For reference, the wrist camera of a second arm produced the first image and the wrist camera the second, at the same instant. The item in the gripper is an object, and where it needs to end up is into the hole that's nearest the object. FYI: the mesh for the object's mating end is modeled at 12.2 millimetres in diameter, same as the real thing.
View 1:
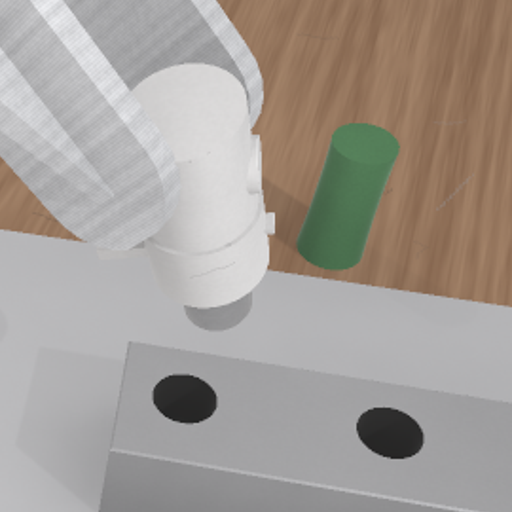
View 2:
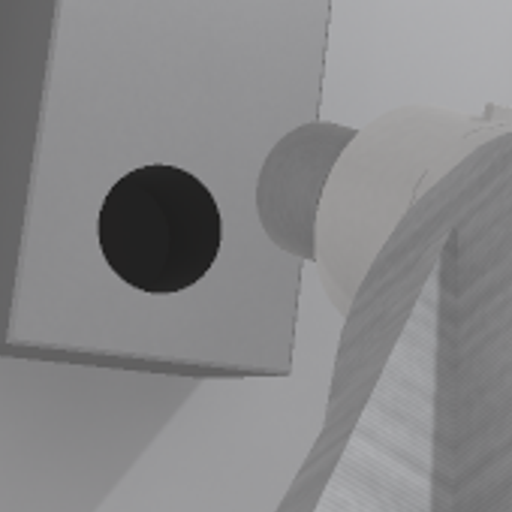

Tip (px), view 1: (218, 304)
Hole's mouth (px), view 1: (184, 398)
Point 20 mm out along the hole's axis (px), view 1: (201, 330)
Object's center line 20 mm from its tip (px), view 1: (205, 237)
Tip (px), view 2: (309, 187)
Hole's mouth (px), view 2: (161, 228)
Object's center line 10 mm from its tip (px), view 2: (380, 210)
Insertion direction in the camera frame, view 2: [-0.58, 0.13, 0.80]
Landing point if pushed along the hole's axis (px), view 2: (181, 215)
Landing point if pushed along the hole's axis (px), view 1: (192, 407)
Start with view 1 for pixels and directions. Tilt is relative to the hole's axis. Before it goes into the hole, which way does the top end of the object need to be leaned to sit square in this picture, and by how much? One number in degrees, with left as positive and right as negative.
-14°
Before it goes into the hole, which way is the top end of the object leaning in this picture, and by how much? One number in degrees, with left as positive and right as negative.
14°
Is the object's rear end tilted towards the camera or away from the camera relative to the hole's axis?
Towards
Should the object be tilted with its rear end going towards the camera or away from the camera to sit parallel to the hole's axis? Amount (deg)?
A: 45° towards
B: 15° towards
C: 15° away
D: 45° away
C
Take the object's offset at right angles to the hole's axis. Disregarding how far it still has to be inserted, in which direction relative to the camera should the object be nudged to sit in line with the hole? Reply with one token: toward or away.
away
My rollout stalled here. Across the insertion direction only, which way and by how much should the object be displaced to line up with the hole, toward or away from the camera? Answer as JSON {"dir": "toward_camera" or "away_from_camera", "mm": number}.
{"dir": "away_from_camera", "mm": 2}
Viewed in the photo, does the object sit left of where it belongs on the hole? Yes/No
No
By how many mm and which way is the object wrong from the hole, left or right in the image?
2 mm right
